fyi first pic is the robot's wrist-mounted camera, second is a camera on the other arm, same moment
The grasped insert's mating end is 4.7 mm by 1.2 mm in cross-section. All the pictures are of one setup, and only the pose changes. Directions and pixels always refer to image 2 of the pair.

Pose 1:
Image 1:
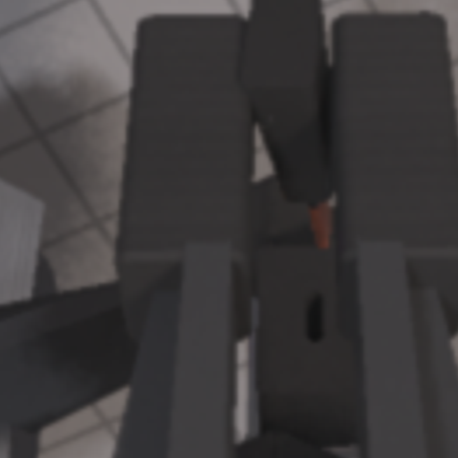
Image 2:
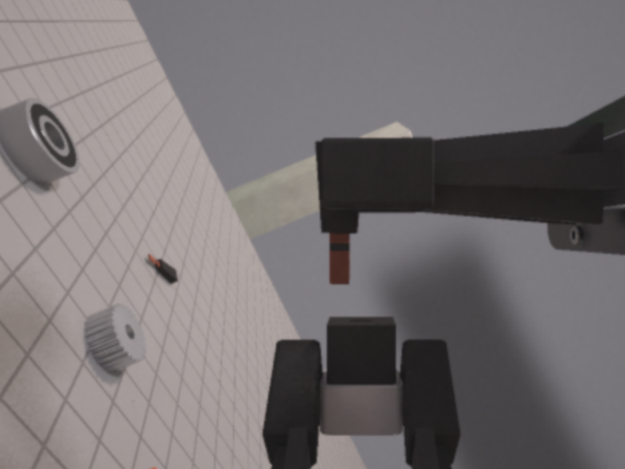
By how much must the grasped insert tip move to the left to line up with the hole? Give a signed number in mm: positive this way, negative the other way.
-5.1
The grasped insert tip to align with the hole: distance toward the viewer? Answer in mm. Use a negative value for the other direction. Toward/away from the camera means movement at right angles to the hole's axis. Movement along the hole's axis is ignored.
1.2
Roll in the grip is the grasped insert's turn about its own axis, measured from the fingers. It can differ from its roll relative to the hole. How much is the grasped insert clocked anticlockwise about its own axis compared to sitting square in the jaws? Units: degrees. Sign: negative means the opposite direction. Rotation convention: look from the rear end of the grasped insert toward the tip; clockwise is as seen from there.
-5.3
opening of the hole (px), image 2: (361,320)
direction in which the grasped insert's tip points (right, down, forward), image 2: [-0.01, 0.99, 0.14]

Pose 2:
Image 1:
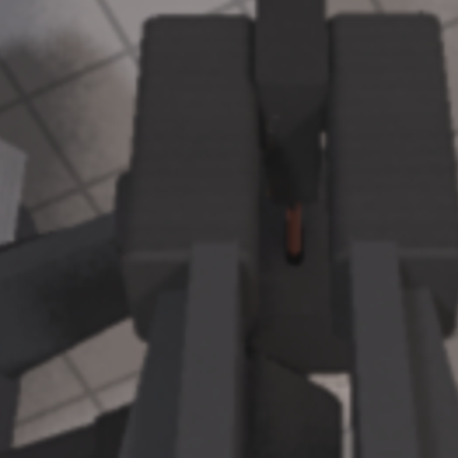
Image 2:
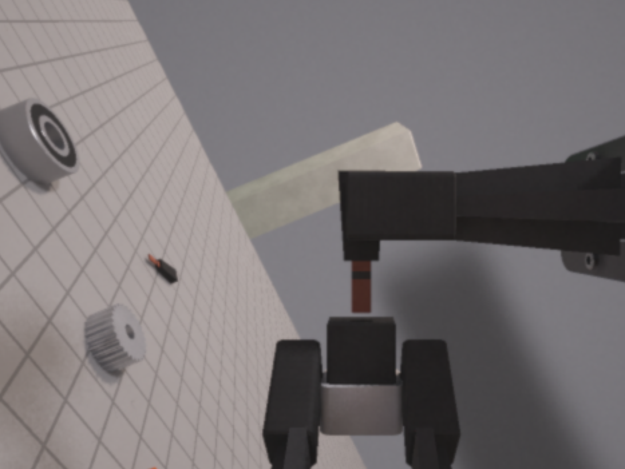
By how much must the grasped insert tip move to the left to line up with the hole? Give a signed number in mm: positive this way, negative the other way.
0.0
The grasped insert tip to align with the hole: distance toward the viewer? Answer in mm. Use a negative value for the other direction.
0.0
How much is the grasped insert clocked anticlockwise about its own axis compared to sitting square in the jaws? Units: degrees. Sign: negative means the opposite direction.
0.0
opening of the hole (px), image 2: (361,320)
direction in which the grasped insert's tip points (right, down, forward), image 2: [0.00, 1.00, 0.03]

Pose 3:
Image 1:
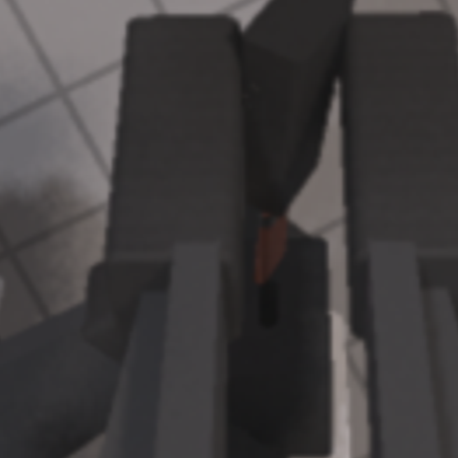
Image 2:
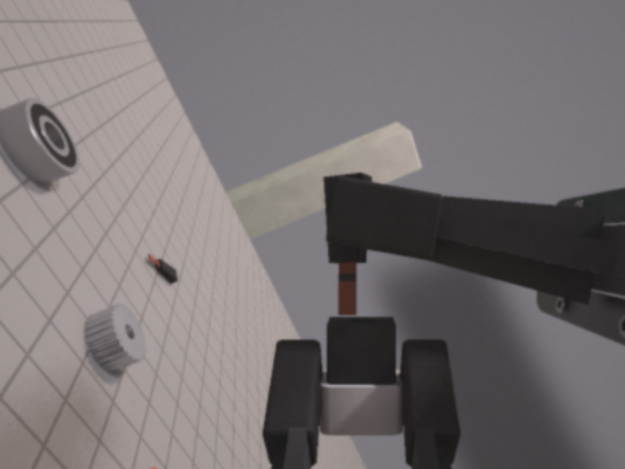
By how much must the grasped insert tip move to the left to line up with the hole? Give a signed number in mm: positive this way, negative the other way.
-3.3
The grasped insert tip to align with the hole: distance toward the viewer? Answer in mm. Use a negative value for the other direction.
0.1
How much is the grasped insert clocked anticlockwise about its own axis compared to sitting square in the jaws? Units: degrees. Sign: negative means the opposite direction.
-28.5
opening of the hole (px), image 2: (361,320)
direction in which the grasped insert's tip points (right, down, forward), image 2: [0.00, 1.00, -0.09]

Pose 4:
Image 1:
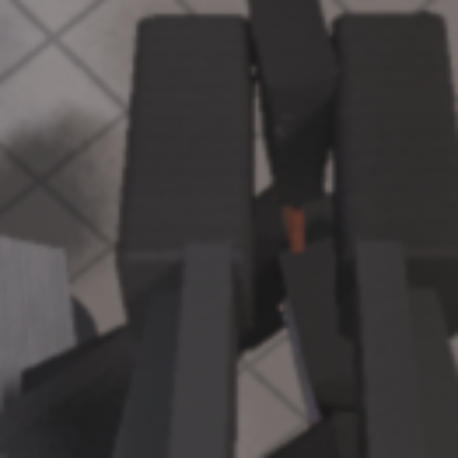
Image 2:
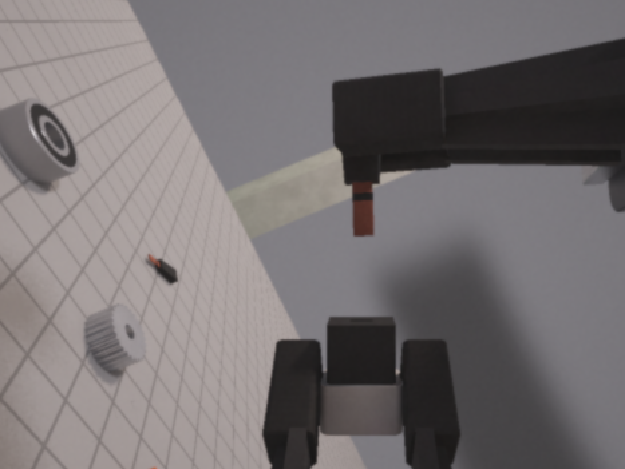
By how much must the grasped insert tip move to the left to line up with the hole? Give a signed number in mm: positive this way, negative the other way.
0.5
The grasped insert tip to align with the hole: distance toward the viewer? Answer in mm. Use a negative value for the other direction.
-3.3
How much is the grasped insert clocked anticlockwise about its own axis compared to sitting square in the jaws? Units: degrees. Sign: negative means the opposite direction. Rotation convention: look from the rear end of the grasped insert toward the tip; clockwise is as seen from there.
10.3
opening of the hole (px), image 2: (361,320)
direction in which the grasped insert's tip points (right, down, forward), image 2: [0.03, 0.99, -0.10]
